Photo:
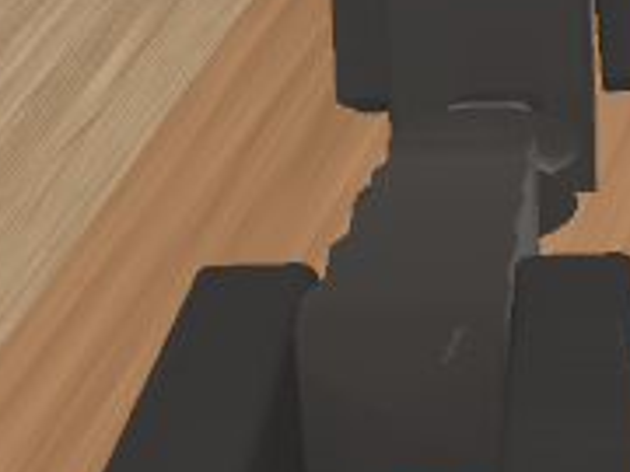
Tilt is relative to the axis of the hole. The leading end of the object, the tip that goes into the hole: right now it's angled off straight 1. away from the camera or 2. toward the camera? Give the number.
1

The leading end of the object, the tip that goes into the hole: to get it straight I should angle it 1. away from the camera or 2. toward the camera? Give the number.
2

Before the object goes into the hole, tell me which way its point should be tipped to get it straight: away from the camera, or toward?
Toward

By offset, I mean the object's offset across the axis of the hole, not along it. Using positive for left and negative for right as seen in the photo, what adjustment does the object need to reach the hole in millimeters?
-1 mm

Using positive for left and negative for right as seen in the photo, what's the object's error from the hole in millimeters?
+1 mm

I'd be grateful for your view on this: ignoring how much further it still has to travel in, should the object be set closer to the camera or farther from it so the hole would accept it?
farther
